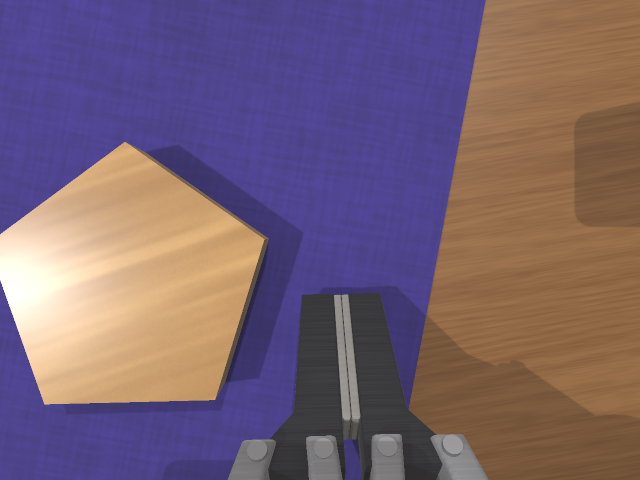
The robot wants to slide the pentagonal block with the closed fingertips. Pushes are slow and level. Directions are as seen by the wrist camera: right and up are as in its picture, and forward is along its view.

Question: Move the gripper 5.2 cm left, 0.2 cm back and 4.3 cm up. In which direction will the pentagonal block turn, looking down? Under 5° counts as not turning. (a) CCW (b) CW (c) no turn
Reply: a
